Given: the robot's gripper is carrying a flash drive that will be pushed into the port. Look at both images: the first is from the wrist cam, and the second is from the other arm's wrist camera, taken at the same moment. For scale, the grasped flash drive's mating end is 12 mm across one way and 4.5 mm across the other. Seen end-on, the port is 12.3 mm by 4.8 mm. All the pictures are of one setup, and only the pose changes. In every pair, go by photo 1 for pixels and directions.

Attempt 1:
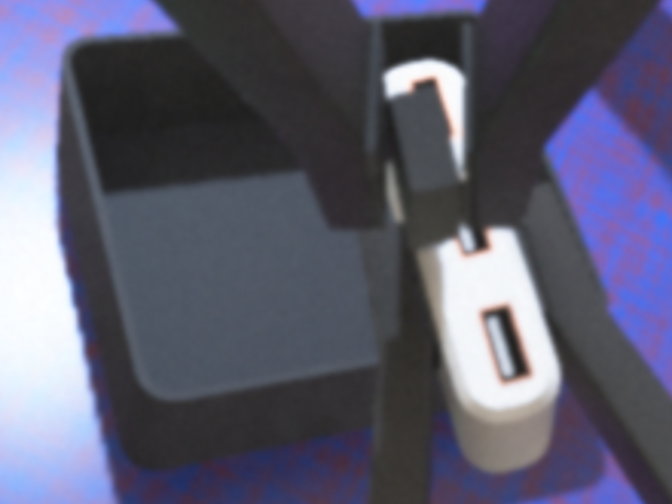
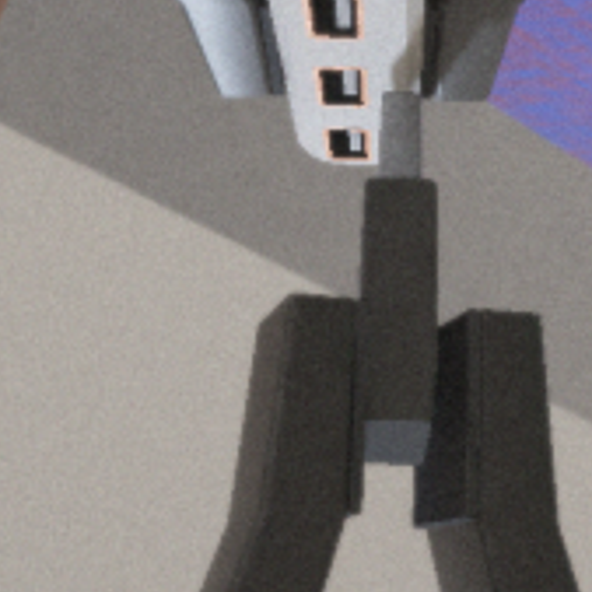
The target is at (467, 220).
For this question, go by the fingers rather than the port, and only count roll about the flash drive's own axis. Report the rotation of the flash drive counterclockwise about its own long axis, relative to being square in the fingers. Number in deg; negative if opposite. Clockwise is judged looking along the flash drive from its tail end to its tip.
13
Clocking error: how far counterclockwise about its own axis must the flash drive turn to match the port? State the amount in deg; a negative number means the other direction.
3
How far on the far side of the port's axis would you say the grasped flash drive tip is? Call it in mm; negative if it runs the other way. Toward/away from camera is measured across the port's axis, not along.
-0.1
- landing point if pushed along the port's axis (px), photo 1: (424, 223)
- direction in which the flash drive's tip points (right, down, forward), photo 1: [-0.02, 0.21, 0.98]

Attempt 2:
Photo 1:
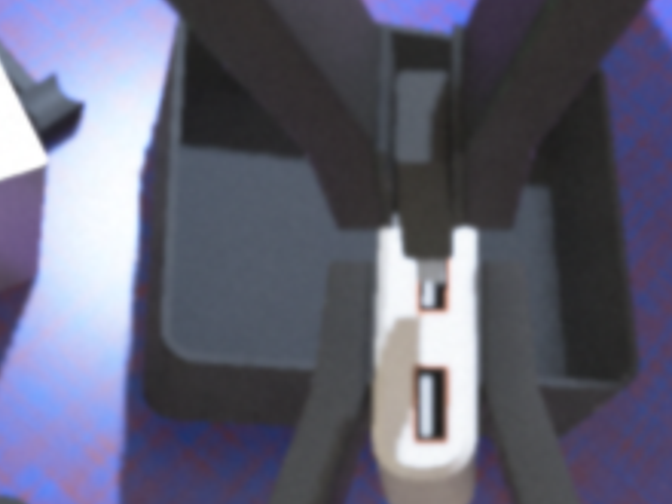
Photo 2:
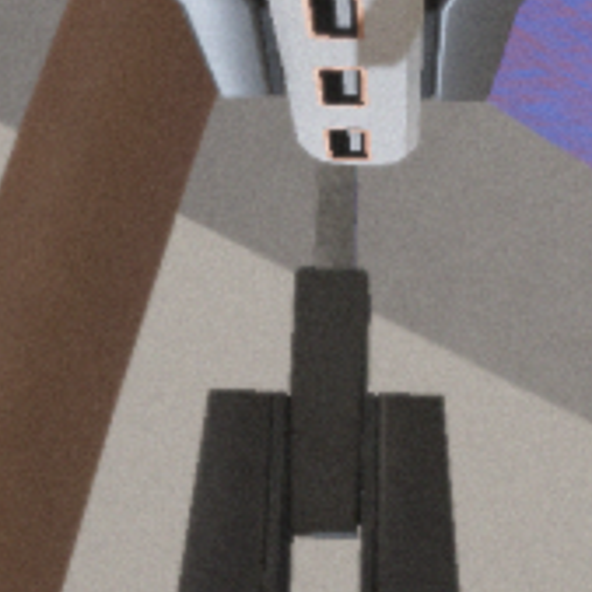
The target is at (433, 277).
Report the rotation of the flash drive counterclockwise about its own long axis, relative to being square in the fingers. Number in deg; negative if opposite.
0
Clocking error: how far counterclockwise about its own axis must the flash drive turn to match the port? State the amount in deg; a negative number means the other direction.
0
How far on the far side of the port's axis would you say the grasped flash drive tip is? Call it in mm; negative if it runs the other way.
0.0
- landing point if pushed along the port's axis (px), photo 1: (433, 277)
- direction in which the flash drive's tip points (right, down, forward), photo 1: [0.03, 0.42, 0.91]

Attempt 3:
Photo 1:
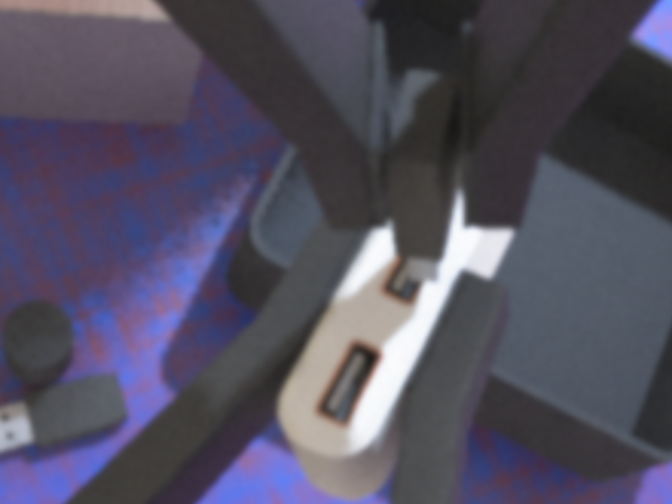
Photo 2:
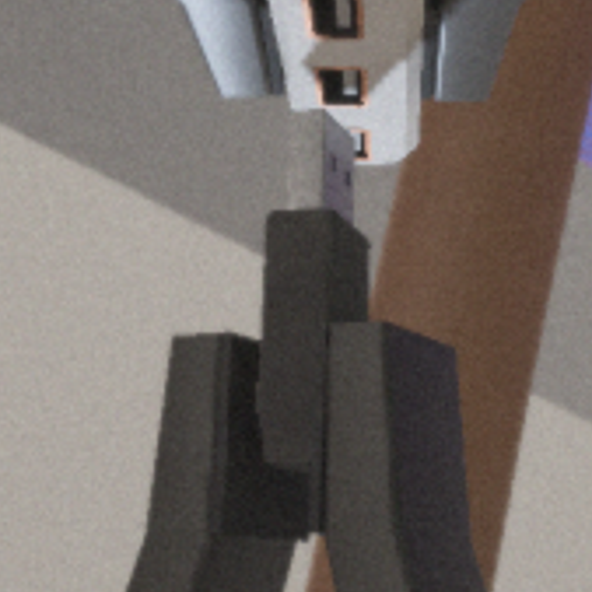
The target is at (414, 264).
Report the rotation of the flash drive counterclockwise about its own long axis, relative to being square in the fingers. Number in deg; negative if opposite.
-11
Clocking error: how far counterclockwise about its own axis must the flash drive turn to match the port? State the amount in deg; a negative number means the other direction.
-15
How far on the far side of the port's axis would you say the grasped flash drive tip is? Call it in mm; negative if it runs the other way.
0.8
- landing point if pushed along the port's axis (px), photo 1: (432, 258)
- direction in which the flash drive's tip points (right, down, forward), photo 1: [0.03, 0.42, 0.91]

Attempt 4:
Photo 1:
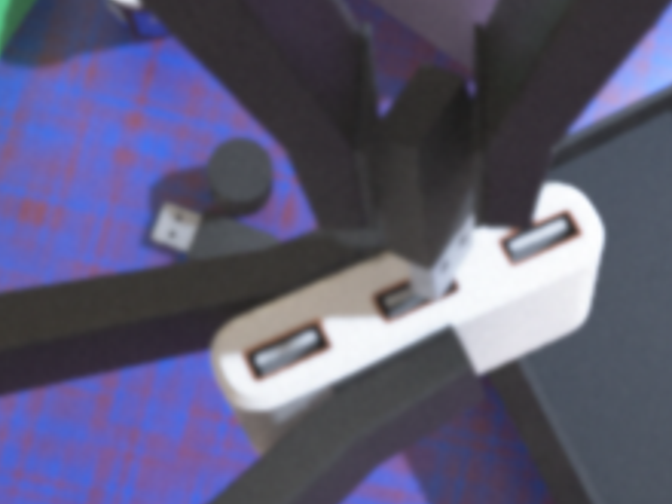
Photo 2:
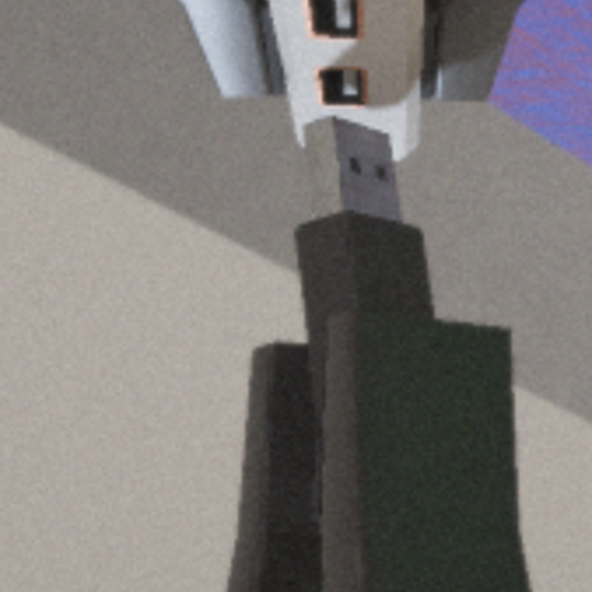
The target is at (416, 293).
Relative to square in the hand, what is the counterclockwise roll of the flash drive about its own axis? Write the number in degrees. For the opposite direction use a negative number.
-30
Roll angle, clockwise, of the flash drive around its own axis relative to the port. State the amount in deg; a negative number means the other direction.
-34
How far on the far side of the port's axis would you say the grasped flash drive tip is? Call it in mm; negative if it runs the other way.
2.3
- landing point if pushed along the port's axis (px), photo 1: (444, 277)
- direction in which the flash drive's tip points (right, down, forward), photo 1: [0.09, 0.55, 0.83]

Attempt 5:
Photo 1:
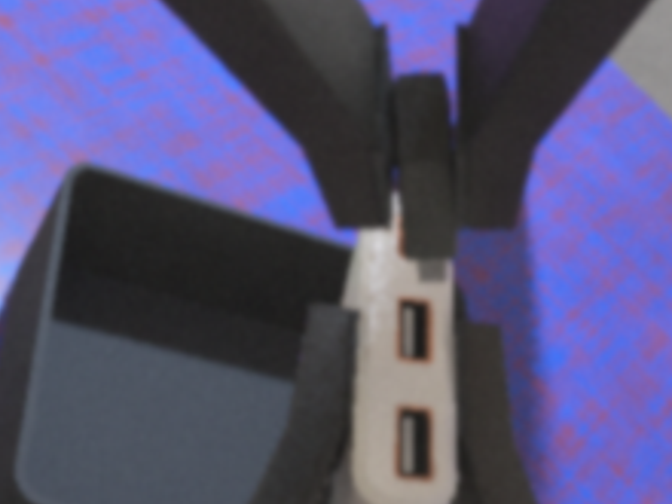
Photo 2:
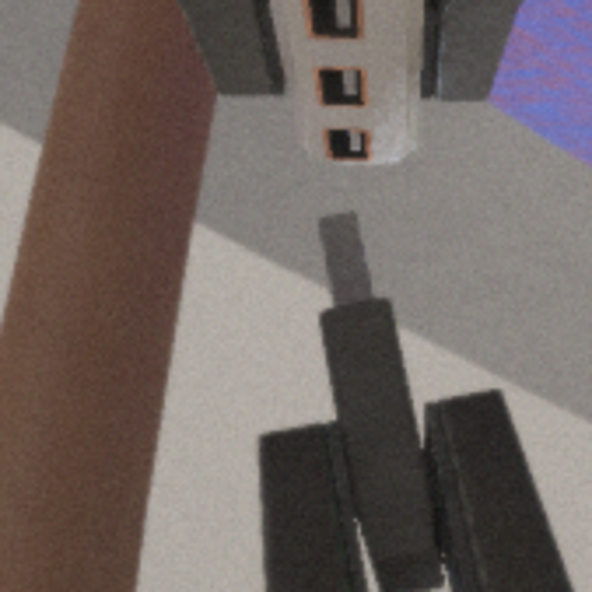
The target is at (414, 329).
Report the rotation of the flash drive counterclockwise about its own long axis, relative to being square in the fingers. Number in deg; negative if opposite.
3
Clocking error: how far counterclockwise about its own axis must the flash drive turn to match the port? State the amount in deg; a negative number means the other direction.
-3
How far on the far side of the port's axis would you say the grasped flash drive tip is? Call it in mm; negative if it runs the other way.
2.7
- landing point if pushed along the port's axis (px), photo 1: (411, 315)
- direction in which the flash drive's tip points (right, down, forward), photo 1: [0.03, 0.42, 0.91]

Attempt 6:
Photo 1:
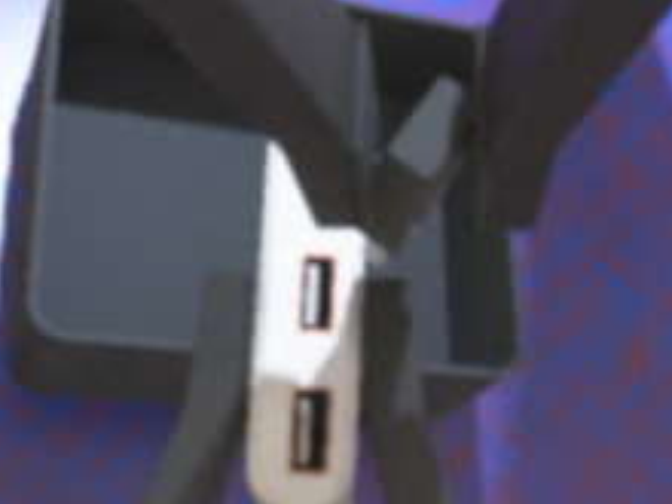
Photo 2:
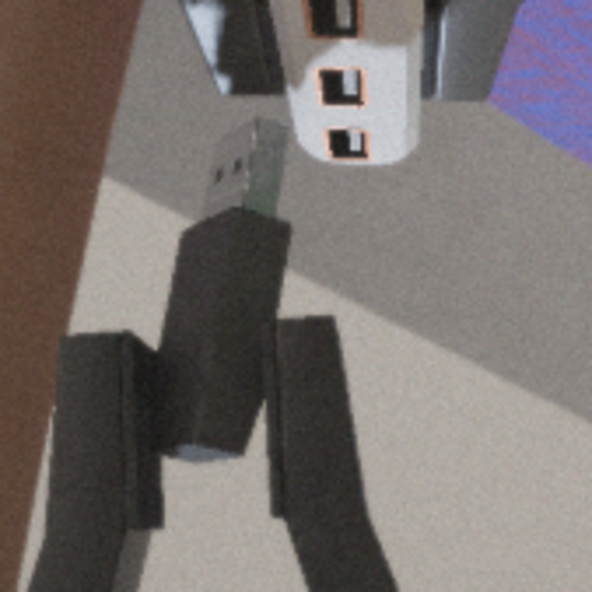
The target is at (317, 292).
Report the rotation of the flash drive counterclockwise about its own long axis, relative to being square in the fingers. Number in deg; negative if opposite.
-32
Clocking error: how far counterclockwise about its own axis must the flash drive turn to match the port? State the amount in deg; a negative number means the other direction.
32
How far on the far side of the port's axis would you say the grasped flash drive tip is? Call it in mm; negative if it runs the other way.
9.6
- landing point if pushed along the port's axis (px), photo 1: (390, 238)
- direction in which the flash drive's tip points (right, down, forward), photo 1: [-0.18, 0.33, 0.93]
